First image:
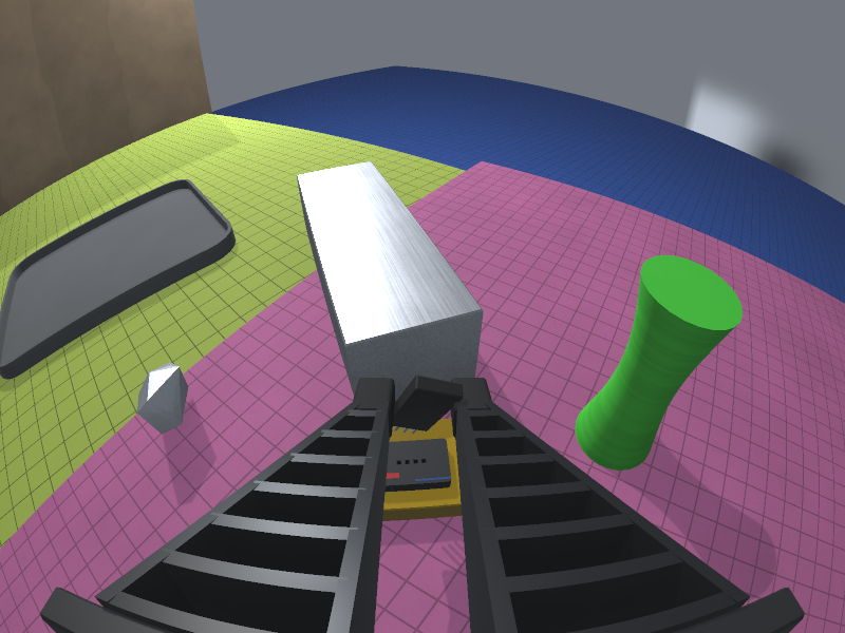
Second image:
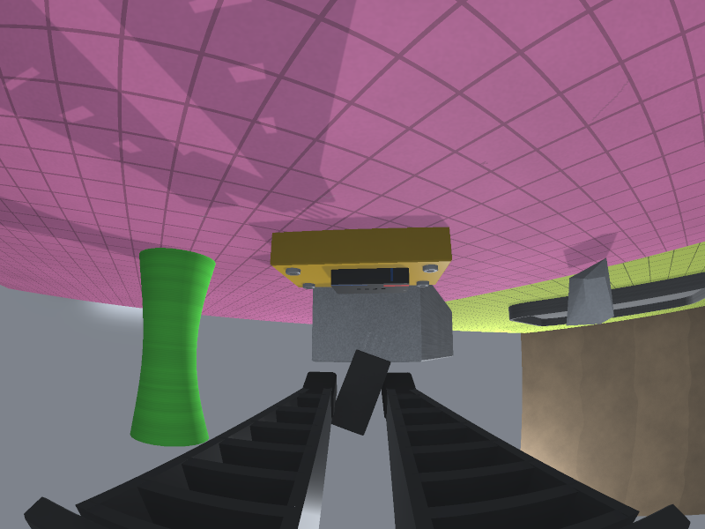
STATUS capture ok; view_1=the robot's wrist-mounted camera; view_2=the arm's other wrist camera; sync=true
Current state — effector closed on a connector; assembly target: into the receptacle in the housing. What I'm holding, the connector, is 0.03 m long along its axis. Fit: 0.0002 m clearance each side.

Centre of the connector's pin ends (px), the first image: (399, 430)
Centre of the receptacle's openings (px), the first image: (411, 461)
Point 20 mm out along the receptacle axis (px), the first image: (409, 427)
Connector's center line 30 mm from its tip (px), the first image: (439, 386)
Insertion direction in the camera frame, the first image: [0.01, 0.73, 0.69]
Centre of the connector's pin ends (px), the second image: (380, 336)
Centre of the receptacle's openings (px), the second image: (370, 289)
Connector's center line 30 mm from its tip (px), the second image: (345, 428)
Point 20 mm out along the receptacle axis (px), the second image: (371, 354)
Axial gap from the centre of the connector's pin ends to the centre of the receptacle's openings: 14.5 mm
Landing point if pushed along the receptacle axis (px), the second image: (380, 290)
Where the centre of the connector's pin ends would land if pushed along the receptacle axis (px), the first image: (402, 454)

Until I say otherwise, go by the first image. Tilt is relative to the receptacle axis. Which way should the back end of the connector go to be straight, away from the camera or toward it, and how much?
Away from the camera, 14 degrees.

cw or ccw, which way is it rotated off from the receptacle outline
cw

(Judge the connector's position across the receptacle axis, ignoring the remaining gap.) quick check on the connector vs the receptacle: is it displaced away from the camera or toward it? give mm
away from the camera, 2.7 mm

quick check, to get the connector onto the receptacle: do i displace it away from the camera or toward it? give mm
toward the camera, 2.7 mm

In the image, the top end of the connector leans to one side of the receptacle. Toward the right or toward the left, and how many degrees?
Toward the right, 19°

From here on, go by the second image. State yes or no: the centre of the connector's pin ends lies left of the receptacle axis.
No

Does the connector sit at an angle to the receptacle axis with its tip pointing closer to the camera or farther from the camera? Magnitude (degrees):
Farther, 13 deg

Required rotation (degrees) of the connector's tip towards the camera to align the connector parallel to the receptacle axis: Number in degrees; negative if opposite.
13
